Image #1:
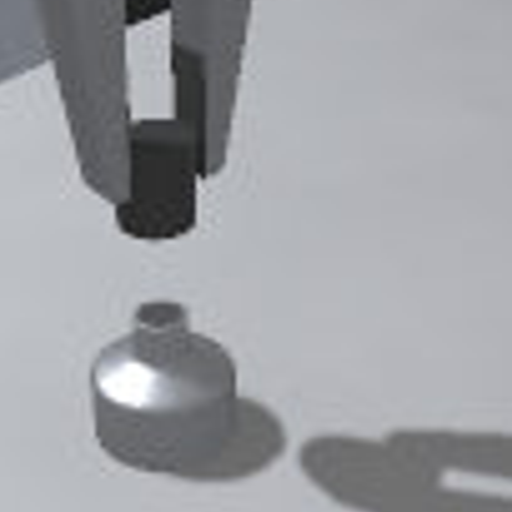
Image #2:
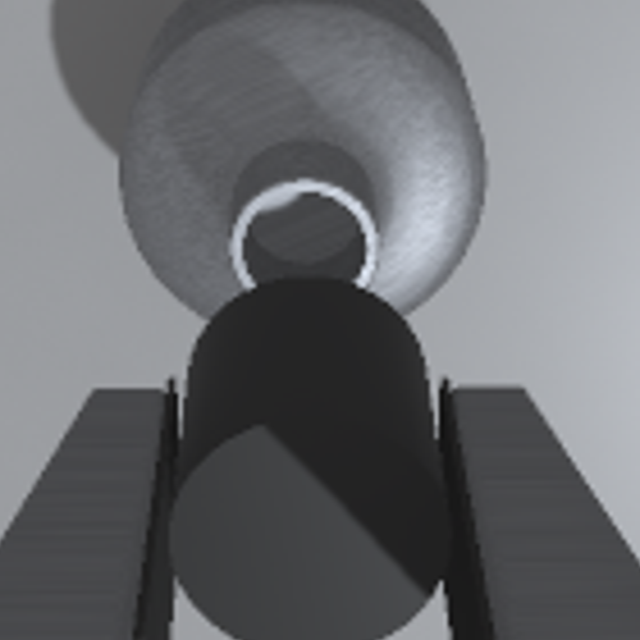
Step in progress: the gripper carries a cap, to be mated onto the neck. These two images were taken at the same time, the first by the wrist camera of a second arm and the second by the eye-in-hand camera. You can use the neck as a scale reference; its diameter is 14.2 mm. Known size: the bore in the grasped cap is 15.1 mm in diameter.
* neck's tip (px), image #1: [160, 314]
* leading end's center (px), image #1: [156, 221]
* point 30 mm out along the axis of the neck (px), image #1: [156, 209]
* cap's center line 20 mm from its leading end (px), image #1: [153, 145]
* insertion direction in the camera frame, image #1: [0.02, 0.80, 0.61]
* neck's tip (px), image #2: [304, 249]
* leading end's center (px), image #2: [307, 383]
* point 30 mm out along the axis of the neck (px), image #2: [307, 403]
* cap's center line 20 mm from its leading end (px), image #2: [309, 520]
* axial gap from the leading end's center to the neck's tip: 27 mm
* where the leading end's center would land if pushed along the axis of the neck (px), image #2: [304, 249]
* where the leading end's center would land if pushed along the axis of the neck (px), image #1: [160, 314]
